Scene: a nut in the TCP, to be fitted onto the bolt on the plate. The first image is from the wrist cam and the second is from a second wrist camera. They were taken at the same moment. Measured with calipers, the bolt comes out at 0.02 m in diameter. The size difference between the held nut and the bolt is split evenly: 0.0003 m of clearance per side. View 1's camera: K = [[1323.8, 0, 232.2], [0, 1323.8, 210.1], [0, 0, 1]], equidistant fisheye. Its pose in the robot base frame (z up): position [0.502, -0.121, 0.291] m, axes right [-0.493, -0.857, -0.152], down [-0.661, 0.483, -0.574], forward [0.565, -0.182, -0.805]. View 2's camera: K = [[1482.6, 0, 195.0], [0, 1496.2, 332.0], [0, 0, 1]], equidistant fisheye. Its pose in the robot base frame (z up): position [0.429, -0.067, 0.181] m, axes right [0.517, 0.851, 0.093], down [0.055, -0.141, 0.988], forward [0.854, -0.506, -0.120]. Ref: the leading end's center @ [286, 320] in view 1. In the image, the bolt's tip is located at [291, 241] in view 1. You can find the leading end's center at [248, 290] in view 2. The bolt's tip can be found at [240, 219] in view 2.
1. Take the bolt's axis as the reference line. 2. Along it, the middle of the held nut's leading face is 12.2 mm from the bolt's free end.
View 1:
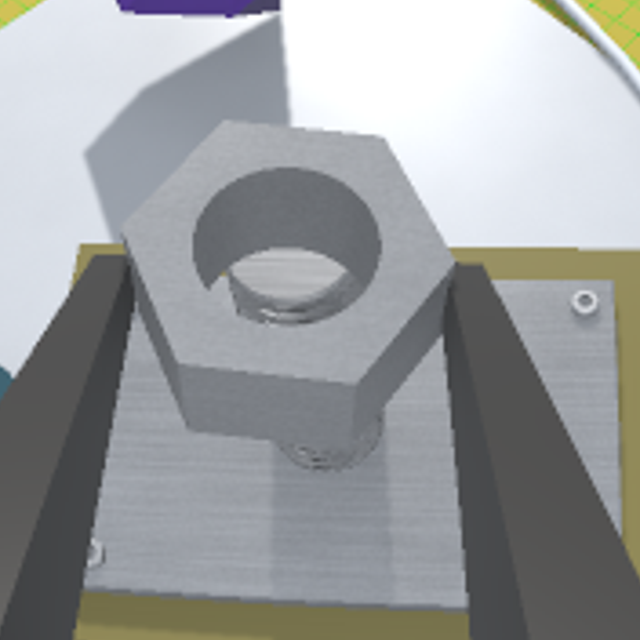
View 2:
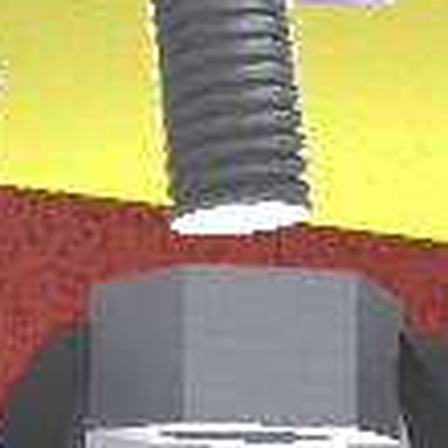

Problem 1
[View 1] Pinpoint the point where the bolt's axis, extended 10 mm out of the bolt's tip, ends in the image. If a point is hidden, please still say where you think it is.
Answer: [282, 198]
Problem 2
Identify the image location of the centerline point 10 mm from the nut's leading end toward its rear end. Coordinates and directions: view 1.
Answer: [286, 277]
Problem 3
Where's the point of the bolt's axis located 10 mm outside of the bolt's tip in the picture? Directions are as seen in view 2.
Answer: [248, 295]
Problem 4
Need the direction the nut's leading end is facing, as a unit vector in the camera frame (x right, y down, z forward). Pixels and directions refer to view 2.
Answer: [0.03, -0.99, 0.14]
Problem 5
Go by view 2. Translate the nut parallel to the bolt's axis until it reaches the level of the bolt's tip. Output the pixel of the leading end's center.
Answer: [238, 187]
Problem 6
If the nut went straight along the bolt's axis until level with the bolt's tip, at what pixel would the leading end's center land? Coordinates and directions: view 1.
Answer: [297, 369]
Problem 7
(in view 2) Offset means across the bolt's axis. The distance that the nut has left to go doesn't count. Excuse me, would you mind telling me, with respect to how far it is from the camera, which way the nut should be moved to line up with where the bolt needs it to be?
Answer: Farther from the camera
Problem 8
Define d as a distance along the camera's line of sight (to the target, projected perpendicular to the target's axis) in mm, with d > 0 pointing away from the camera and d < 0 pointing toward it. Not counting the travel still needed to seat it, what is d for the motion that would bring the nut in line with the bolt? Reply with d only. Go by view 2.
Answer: 19.7
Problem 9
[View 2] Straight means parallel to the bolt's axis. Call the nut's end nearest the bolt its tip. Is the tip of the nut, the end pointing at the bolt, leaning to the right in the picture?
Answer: Yes
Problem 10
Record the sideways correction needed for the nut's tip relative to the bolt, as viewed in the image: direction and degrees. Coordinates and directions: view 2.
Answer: Left, 6.8°
